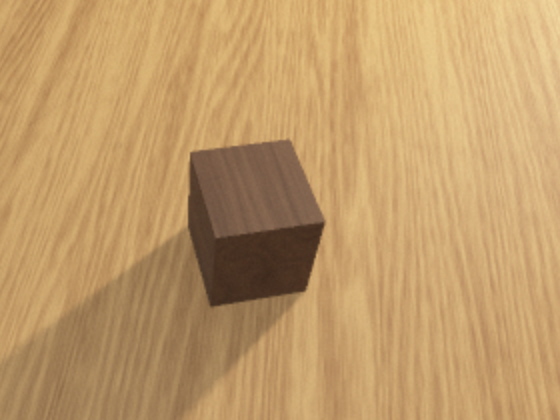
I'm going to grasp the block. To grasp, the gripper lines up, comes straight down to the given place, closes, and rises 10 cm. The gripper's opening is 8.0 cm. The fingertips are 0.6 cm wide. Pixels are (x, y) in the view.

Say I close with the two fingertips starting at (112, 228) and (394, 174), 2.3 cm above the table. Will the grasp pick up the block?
Yes.
